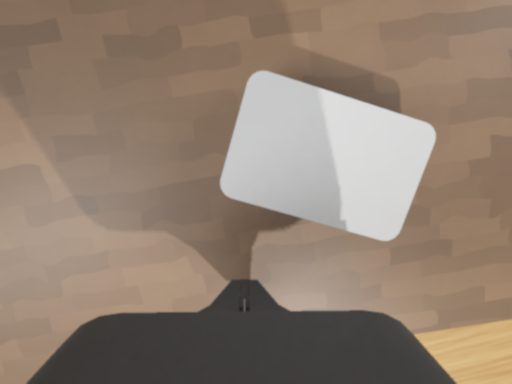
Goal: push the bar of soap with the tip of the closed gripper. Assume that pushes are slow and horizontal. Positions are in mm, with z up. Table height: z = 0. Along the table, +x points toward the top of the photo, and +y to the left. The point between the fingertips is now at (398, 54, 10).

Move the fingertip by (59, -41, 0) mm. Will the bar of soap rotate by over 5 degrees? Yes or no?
Yes
